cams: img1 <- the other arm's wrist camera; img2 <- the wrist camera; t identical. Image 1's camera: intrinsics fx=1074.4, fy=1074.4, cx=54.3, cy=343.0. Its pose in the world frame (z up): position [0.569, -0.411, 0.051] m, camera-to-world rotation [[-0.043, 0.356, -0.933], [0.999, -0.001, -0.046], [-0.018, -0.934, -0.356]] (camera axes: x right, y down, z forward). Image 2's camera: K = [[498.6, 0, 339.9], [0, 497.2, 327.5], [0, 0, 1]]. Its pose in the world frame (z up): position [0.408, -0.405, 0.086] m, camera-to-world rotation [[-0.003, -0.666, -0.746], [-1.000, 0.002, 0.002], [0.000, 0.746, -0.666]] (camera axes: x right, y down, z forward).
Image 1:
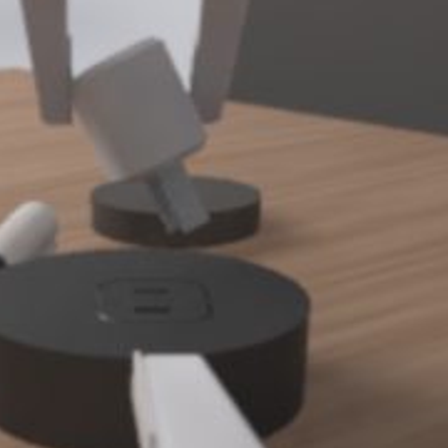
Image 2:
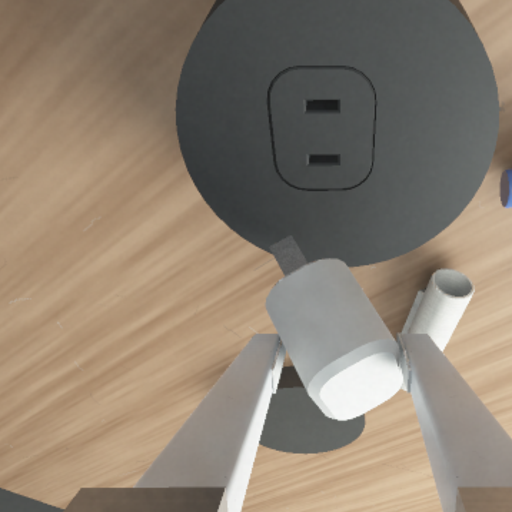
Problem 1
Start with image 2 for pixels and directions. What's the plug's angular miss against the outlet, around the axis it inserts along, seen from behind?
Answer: 15 degrees counterclockwise
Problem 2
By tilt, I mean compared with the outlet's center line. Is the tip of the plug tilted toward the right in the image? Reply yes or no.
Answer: no
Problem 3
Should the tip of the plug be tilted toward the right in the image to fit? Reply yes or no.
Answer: yes
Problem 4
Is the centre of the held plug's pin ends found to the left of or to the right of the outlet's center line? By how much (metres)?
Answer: 0.0058 m left
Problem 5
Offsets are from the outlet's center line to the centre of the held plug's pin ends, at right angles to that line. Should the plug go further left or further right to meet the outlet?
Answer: right
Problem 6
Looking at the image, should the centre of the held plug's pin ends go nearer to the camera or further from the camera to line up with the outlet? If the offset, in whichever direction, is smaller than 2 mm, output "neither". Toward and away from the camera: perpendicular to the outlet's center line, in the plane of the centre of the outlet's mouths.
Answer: Nearer
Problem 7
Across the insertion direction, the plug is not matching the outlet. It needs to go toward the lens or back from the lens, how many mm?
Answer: Toward the lens, 30.1 mm.
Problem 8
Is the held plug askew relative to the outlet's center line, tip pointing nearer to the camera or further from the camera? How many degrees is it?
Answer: 5 deg nearer
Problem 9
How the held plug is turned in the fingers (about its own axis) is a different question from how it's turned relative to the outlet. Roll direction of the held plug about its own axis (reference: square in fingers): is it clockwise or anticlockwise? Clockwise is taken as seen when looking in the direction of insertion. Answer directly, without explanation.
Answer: Anticlockwise
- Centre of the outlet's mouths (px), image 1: [152, 299]
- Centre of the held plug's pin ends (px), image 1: [189, 227]
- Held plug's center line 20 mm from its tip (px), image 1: [152, 149]
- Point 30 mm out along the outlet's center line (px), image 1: [155, 158]
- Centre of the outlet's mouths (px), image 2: [322, 134]
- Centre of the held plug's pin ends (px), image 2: [288, 256]
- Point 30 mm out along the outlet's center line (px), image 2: [319, 212]
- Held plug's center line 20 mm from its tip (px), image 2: [320, 313]
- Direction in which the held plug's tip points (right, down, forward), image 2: [-0.44, -0.75, 0.49]
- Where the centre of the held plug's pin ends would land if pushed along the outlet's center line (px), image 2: [290, 237]
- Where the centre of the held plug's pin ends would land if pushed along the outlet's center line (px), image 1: [188, 260]
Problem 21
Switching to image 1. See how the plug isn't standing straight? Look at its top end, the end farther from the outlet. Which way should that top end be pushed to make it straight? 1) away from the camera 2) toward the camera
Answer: 2
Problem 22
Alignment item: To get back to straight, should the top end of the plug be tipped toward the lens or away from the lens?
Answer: The top end should be tipped 7° toward the lens.
